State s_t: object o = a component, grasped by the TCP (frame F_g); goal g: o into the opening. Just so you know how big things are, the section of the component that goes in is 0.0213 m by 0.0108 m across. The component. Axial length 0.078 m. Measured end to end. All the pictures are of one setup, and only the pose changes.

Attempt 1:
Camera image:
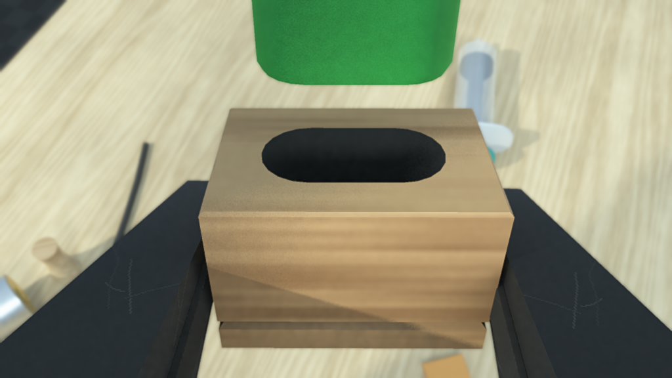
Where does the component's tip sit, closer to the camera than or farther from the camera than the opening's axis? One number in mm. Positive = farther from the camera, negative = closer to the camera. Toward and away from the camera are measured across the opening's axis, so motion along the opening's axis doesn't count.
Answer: -0.3
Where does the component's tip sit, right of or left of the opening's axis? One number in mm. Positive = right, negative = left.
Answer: -0.2
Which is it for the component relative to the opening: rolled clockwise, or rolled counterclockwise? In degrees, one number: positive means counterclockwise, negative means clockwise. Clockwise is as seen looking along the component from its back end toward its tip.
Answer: 0
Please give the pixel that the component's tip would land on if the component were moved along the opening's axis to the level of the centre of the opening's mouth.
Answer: (351, 154)
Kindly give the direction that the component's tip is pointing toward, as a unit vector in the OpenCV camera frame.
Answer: [0.00, 0.80, 0.60]

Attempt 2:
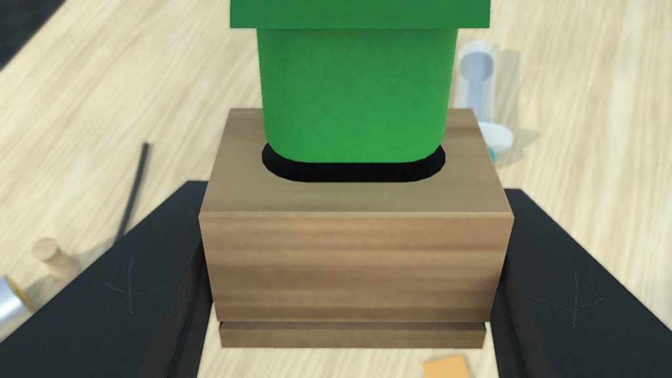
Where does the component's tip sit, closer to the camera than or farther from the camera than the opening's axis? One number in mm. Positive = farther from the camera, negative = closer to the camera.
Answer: 0.0
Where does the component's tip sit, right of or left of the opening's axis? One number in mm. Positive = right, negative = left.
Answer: 0.0
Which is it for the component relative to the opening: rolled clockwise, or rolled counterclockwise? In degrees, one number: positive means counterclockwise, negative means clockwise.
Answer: 0
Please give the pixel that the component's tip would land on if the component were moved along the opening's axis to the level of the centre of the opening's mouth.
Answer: (353, 153)
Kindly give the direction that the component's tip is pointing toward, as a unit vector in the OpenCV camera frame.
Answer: [0.00, 0.80, 0.60]

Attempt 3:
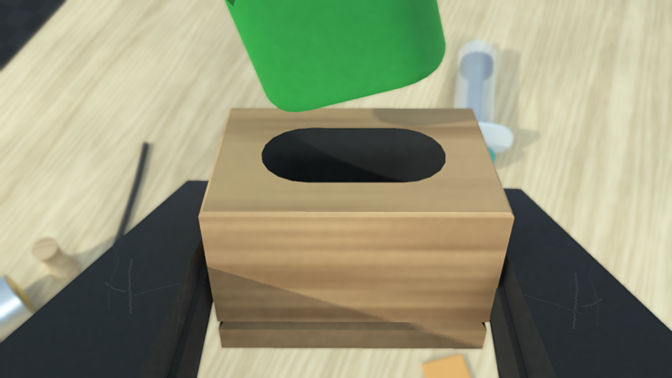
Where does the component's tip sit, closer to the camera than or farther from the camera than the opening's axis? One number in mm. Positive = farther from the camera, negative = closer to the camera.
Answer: 2.1
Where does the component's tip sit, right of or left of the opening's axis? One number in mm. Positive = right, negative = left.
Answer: 0.0
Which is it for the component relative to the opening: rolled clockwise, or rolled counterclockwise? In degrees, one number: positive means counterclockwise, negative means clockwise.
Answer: -3
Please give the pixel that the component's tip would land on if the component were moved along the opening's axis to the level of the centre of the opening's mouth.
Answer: (353, 144)
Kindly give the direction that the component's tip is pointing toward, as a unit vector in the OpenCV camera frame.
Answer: [0.30, 0.74, 0.60]

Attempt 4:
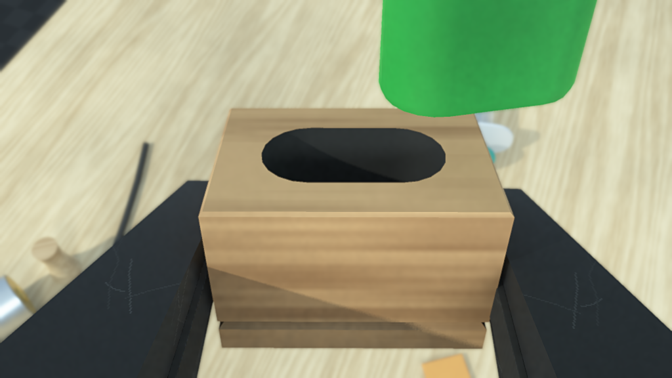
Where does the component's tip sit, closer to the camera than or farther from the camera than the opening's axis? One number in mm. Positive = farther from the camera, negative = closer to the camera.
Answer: -0.9
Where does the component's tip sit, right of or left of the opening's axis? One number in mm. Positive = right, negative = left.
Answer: 13.1
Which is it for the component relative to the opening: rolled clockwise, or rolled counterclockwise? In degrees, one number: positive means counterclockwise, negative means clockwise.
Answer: 13
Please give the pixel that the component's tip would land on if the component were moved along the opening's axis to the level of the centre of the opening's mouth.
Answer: (462, 167)
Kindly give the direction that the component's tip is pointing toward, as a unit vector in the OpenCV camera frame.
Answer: [0.00, 0.80, 0.60]

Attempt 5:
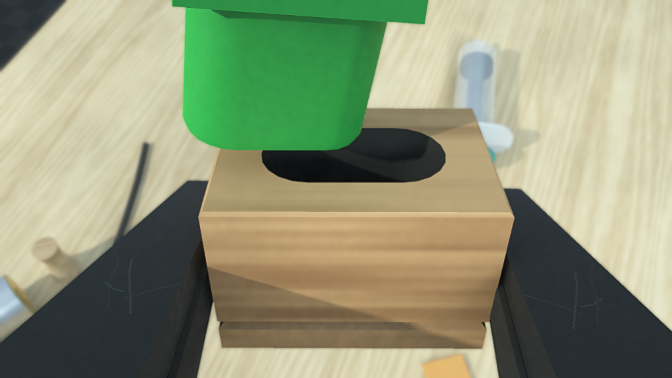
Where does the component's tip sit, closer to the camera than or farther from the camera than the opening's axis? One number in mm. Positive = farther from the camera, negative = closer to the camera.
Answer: 0.7
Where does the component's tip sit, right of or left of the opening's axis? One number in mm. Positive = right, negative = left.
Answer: -9.4
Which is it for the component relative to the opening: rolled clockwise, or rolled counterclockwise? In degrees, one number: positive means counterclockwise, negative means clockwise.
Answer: 15
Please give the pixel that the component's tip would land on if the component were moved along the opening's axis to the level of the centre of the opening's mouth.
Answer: (276, 151)
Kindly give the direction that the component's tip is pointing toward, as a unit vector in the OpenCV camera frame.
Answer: [-0.17, 0.79, 0.59]

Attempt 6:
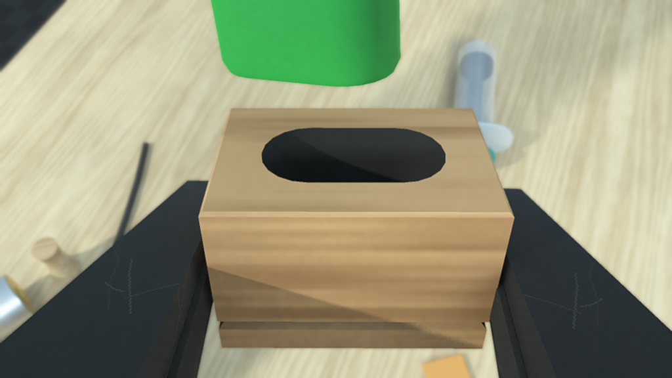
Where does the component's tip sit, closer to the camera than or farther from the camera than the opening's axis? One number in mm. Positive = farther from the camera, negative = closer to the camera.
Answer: 2.3
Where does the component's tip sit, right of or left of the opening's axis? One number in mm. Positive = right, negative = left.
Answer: -5.2
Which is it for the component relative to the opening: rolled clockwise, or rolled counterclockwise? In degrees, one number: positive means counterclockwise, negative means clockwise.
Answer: -24
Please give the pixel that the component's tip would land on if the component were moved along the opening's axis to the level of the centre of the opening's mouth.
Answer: (311, 143)
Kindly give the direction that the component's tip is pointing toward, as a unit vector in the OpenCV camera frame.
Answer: [0.08, 0.84, 0.53]

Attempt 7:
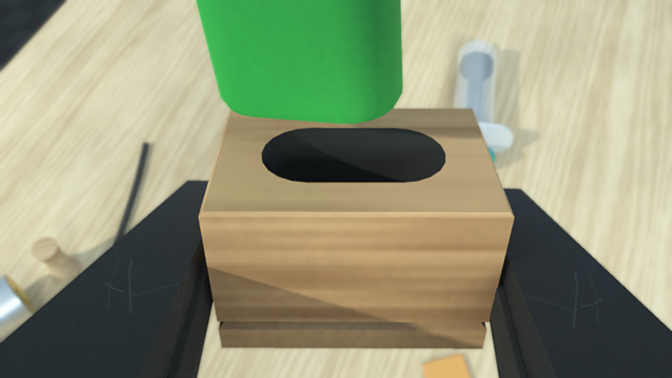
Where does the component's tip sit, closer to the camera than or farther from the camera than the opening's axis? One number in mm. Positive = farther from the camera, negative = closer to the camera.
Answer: 0.1
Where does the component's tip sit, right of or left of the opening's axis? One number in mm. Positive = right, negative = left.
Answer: -5.1
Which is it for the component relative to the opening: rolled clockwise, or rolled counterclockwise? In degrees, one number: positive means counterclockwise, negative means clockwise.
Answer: -16
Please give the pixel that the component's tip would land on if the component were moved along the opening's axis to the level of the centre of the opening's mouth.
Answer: (311, 153)
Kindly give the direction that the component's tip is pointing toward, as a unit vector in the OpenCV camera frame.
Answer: [0.10, 0.77, 0.63]

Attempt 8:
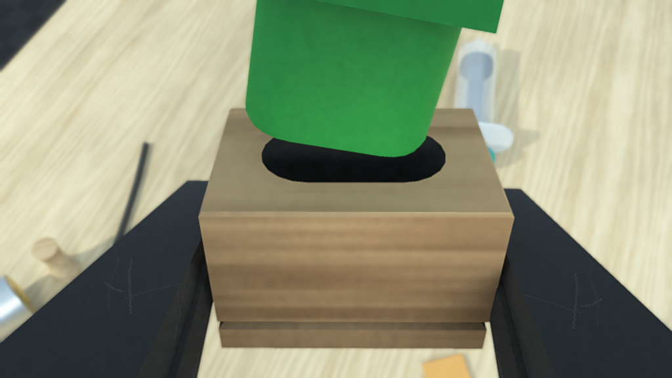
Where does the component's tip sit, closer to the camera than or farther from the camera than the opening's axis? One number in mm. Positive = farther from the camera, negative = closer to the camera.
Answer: -0.6
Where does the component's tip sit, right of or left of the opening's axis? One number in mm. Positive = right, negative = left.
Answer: -2.2
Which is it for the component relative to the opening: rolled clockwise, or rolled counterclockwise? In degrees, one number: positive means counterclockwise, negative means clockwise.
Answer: 0
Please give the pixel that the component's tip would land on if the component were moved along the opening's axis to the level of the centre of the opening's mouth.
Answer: (335, 156)
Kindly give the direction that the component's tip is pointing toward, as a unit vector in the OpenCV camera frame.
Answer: [-0.18, 0.79, 0.58]
